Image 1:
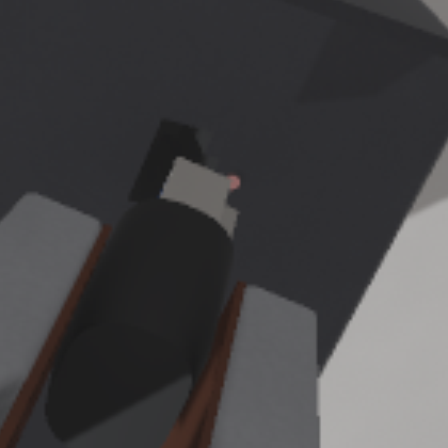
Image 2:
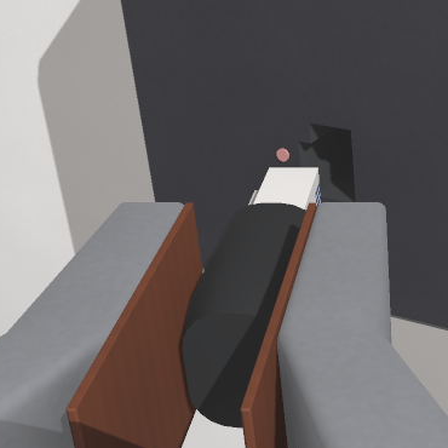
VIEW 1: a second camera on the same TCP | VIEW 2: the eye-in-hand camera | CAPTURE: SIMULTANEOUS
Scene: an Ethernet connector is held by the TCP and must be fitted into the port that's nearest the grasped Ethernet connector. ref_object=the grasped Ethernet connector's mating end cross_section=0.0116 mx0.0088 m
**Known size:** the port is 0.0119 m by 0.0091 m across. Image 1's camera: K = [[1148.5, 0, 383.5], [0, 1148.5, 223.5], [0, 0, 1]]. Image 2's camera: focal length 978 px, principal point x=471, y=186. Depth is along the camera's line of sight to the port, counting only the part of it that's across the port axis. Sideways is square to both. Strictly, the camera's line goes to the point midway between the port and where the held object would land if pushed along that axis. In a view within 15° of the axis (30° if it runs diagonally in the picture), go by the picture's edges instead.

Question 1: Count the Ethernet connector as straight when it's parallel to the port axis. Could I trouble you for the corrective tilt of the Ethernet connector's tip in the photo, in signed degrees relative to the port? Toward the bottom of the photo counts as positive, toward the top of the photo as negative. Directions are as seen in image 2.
+14.3°

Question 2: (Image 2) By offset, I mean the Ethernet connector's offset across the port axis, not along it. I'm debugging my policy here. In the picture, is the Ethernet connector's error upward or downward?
Downward

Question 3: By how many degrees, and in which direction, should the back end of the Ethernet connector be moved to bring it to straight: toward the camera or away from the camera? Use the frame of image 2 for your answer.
18.2°, away from the camera

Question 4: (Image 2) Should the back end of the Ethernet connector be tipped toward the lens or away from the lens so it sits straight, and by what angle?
Away from the lens, 18.2°
